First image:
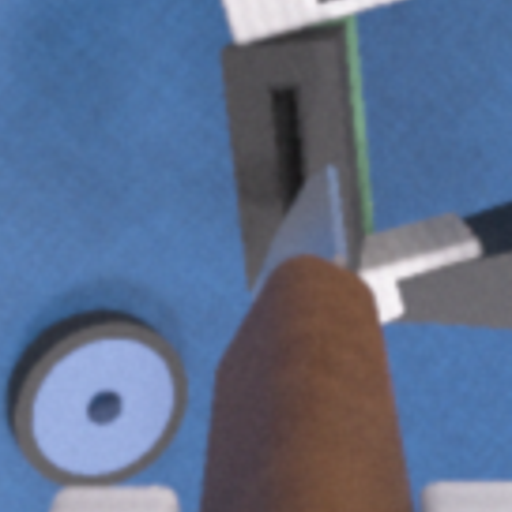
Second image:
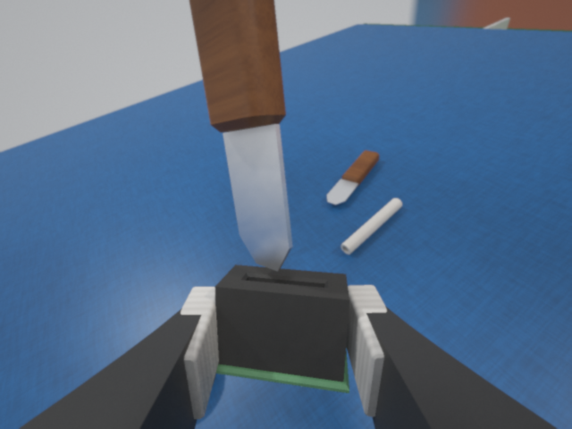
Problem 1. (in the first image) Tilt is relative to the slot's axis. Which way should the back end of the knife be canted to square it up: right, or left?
It should be canted left.
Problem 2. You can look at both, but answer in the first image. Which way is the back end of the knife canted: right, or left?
It's canted right.
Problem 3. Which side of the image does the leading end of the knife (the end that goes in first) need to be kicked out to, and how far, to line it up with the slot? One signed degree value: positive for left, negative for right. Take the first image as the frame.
-6°
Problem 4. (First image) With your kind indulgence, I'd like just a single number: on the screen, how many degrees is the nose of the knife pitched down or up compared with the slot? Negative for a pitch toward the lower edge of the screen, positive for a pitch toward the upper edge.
+6°
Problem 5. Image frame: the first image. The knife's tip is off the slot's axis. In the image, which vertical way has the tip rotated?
Up
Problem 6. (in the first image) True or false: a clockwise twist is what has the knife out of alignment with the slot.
True
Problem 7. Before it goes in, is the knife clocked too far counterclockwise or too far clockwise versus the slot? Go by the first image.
clockwise
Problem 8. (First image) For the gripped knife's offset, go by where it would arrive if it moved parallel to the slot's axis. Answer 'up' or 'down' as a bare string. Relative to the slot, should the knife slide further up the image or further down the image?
up
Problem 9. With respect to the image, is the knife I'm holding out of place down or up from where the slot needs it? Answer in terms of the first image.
down
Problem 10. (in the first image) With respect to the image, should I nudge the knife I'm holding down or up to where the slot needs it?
up
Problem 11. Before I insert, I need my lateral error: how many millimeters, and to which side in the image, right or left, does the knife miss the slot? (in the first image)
0.9 mm, right
